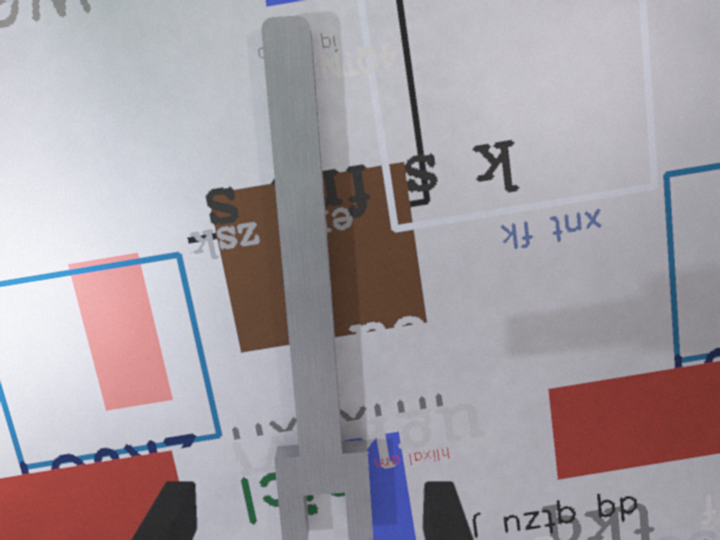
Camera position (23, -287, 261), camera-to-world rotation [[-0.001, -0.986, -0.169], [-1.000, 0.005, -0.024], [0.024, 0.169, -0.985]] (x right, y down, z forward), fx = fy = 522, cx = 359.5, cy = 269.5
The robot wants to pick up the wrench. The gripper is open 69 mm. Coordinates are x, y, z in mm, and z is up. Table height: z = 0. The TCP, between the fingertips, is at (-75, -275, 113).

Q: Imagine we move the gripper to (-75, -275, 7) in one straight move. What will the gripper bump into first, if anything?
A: Nothing
